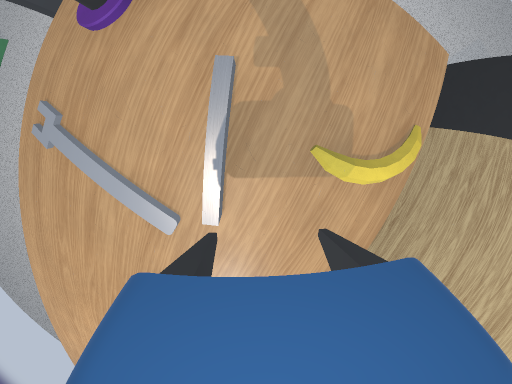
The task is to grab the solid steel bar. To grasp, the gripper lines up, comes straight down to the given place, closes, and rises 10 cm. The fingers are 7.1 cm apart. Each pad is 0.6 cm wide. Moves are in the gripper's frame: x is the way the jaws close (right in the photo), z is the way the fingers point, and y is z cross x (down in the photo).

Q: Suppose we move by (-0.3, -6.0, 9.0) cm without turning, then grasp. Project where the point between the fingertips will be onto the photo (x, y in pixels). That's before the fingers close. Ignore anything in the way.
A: (258, 138)

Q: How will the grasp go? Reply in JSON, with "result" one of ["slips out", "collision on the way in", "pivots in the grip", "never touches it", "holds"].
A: {"result": "collision on the way in"}

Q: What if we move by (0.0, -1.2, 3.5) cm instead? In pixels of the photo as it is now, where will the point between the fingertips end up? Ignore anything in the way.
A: (265, 200)

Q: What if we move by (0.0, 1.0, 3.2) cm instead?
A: (265, 226)

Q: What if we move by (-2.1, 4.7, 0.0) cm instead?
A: (241, 285)

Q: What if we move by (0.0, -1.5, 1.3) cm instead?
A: (267, 207)

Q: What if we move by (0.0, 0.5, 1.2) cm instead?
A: (267, 232)

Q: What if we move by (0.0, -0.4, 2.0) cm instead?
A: (266, 217)

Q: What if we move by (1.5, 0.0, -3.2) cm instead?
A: (299, 260)

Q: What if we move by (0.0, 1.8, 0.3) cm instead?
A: (268, 253)
